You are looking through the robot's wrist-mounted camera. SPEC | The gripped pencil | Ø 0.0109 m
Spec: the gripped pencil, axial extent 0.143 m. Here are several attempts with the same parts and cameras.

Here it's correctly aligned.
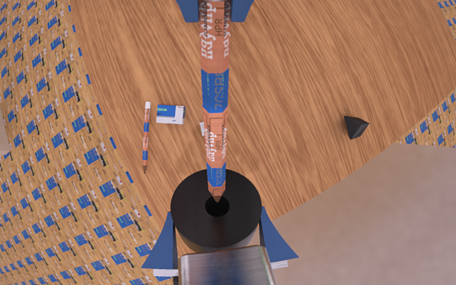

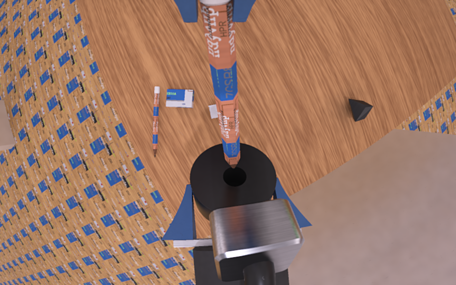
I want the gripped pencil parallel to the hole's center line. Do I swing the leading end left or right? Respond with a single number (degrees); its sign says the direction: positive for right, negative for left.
-3.4
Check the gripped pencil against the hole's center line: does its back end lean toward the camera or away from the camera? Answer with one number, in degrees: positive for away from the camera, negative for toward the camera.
-10.7
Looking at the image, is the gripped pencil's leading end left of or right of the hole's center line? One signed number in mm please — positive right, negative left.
-1
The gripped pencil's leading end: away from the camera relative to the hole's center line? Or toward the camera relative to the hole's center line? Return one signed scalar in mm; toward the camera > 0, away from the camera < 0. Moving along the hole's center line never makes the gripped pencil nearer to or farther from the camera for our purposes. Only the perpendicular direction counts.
-6

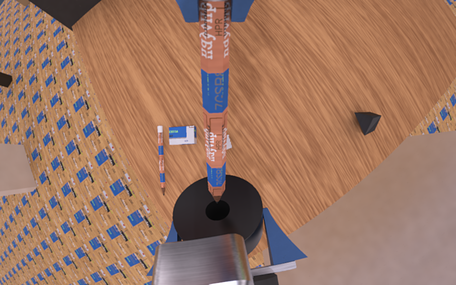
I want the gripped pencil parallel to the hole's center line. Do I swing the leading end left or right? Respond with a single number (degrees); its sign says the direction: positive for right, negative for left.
7.6
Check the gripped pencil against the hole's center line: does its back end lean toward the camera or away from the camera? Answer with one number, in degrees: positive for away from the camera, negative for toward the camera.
-8.4
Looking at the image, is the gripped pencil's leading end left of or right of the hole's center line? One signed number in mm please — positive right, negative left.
1
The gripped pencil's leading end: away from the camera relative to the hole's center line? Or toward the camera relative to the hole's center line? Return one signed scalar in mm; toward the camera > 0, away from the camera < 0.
-2

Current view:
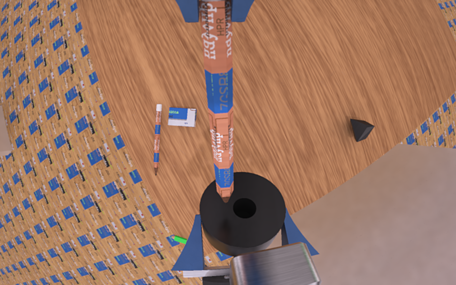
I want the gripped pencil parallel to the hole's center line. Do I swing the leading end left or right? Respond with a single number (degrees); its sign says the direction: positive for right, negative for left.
-2.8
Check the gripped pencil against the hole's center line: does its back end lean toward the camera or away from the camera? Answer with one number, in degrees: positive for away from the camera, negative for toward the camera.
0.0
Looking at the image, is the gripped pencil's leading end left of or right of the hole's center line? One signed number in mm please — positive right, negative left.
-14
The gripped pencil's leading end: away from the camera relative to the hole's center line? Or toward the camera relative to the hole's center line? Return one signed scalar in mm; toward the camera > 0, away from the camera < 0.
5

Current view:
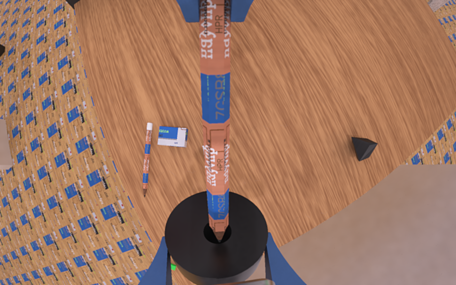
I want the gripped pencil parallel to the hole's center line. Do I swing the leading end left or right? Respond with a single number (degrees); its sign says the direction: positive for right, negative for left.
-0.1
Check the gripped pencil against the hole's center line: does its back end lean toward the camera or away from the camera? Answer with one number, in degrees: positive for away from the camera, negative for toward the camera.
7.6
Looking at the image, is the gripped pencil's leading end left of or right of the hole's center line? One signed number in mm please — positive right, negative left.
1
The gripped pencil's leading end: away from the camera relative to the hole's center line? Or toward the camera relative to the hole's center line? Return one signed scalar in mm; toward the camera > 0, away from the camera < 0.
8

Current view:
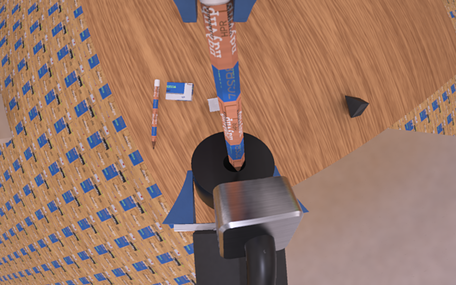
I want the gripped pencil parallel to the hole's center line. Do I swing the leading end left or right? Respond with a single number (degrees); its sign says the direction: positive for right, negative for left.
-6.0
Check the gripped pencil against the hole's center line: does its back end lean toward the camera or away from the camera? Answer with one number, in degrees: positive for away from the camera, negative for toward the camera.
-9.4
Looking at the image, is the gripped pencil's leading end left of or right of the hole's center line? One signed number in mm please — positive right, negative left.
4
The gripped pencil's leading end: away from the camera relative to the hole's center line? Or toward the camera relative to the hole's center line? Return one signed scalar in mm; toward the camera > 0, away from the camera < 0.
9

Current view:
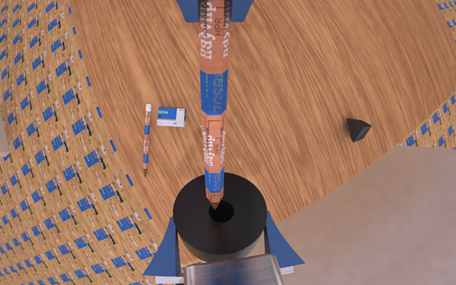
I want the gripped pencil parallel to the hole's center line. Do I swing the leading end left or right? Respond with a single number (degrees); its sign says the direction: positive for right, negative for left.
0.7
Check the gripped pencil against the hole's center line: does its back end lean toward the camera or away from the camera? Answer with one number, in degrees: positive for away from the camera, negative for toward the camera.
2.0
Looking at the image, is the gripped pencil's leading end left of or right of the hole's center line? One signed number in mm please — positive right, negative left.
-5
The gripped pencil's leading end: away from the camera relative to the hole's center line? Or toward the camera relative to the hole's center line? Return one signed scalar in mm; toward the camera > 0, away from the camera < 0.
0

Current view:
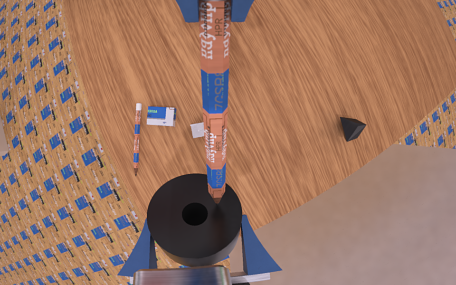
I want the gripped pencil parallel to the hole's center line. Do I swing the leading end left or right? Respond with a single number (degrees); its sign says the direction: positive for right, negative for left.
0.1
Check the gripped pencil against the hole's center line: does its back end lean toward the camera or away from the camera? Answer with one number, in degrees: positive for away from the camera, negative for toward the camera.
0.5
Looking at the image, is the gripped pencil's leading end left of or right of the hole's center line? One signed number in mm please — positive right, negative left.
17
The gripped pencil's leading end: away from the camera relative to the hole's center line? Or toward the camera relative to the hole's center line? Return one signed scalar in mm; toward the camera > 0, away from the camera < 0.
-5
